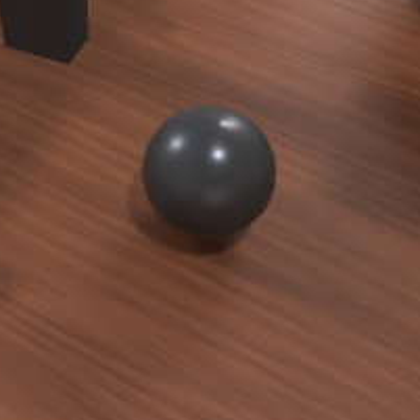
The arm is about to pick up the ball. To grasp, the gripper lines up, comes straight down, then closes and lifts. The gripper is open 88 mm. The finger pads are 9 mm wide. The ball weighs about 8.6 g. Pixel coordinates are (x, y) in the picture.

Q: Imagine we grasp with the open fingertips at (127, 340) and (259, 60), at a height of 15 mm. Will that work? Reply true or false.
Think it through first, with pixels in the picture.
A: Way in: clear.
The fingers overlap it by 15 mm from their tips.
Width at the pads: 29 mm
Once gripped, the pads press on it head-on.
Weight: about 8.6 g
Center of mass: (208, 171), 1 mm horizontally from the middle of where it's gripped
The pads can hold that.
Answer: true
